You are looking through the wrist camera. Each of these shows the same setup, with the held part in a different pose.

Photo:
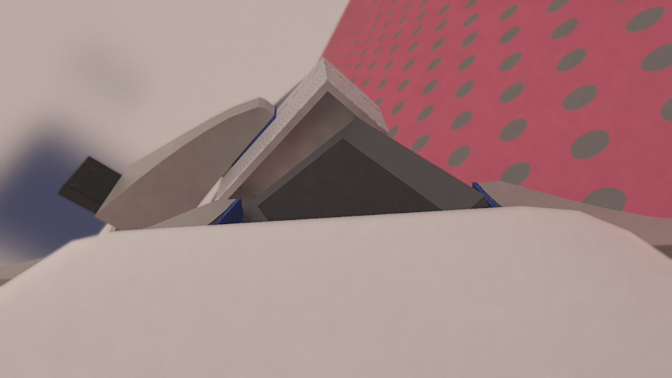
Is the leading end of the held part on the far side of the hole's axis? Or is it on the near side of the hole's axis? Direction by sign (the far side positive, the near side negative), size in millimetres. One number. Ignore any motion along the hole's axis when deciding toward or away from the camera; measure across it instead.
-2

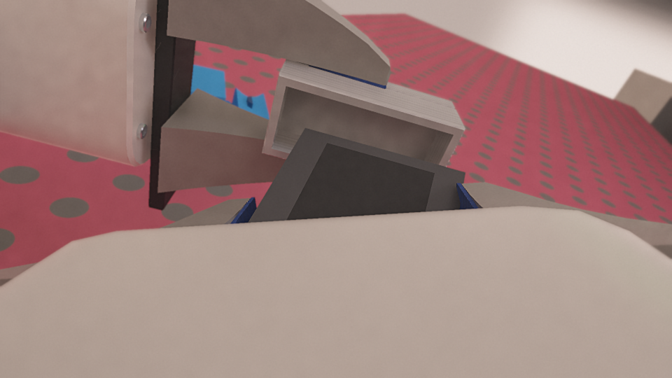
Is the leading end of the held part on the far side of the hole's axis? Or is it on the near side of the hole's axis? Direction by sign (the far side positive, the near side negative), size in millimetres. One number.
+5

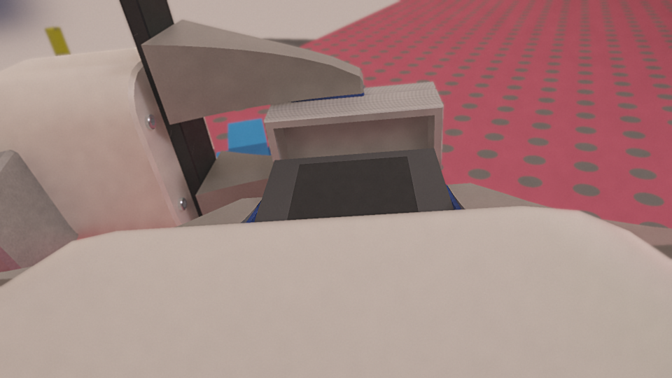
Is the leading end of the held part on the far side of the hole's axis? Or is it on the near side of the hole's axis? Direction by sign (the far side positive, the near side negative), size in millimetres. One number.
0

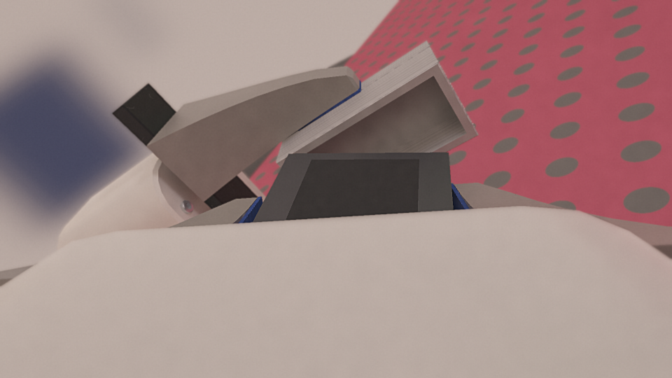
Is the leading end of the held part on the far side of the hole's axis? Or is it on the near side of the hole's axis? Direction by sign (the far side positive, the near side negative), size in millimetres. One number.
+5

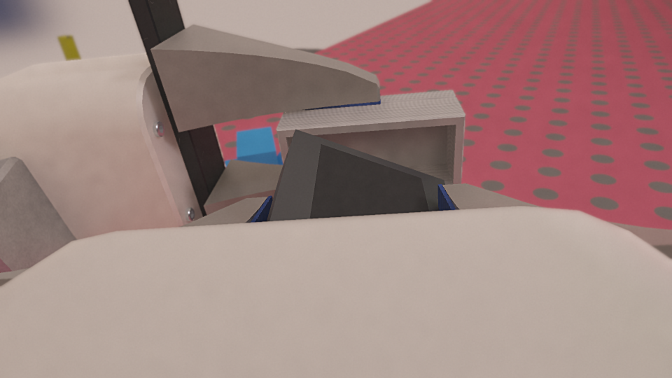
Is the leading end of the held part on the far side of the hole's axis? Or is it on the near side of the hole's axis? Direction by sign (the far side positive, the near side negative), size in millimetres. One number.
0

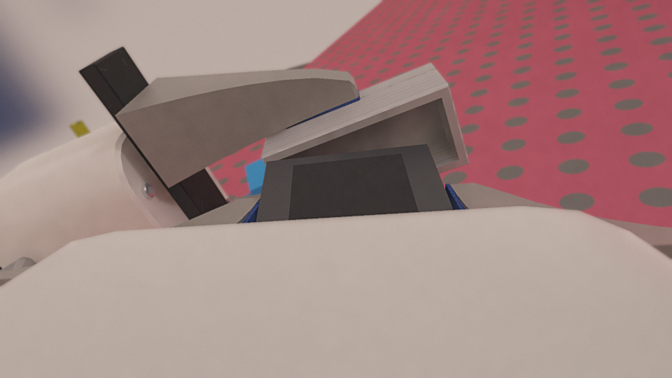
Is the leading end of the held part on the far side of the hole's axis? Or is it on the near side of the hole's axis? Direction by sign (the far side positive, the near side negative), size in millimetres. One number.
+3

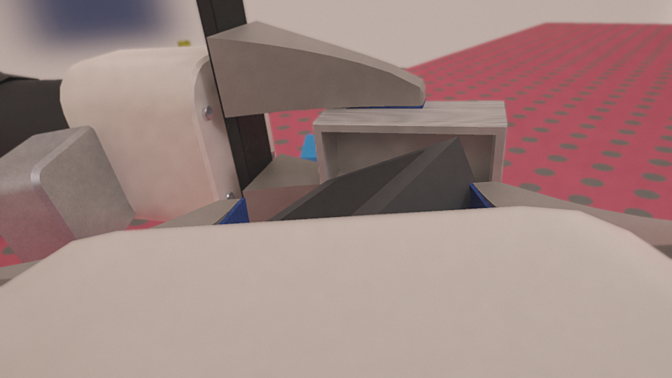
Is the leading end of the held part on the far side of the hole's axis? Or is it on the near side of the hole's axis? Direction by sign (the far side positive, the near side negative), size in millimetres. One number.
+3

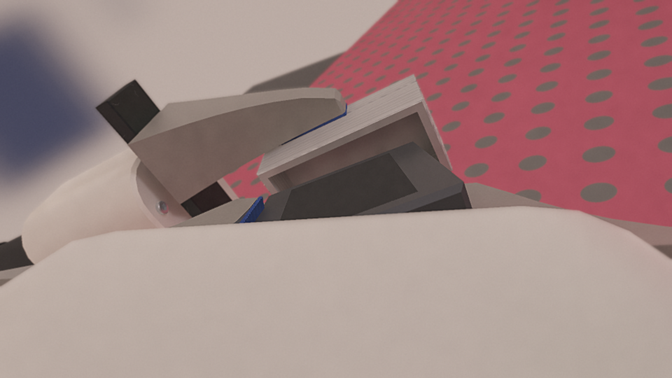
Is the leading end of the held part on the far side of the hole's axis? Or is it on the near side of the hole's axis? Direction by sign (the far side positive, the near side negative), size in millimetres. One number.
+2
